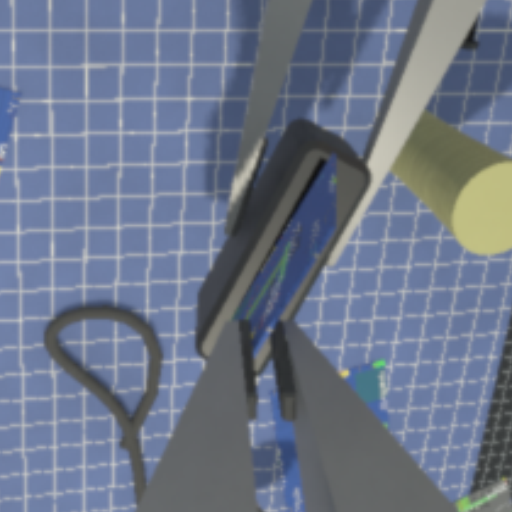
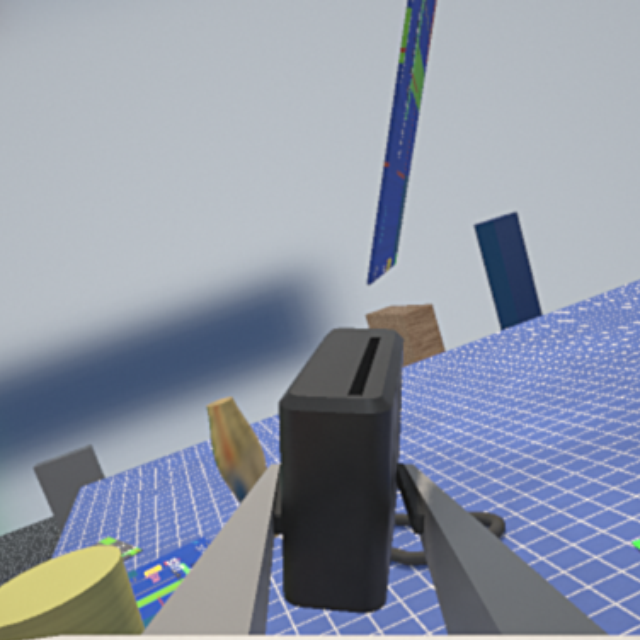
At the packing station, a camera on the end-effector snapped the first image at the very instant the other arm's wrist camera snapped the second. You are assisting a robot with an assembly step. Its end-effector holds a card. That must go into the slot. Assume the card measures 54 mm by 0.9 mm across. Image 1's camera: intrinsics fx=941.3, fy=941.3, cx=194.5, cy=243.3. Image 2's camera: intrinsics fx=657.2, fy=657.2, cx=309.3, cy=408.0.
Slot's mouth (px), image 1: (277, 244)
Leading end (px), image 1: (280, 241)
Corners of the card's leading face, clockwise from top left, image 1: (330, 157), (333, 158), (234, 320), (231, 319)
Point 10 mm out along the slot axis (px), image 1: (279, 254)
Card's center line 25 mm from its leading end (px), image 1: (274, 266)
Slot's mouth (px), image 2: (367, 361)
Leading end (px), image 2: (383, 273)
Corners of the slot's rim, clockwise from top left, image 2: (370, 336), (381, 337), (362, 396), (347, 395)
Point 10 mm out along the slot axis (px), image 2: (367, 319)
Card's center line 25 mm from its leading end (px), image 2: (402, 150)
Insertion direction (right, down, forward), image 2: [0.01, 0.95, 0.31]
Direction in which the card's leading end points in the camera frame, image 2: [-0.12, 0.95, 0.30]
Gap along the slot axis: 21.2 mm
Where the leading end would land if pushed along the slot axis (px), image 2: (381, 368)
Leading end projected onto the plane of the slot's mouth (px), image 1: (275, 221)
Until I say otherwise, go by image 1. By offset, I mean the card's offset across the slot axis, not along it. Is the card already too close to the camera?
Yes
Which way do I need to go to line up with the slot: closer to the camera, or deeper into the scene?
Deeper into the scene.
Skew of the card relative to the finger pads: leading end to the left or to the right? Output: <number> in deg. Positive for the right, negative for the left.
7
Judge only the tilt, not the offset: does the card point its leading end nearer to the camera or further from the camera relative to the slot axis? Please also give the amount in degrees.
3° further
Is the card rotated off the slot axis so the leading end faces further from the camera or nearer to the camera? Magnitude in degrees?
3° further
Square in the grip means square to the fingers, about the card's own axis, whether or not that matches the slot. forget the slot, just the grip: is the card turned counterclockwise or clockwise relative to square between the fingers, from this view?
clockwise
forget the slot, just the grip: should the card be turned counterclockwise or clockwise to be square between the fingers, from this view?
counterclockwise
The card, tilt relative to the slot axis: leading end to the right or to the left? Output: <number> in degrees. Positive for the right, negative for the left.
6
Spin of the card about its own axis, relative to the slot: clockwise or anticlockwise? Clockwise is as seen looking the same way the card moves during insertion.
Clockwise
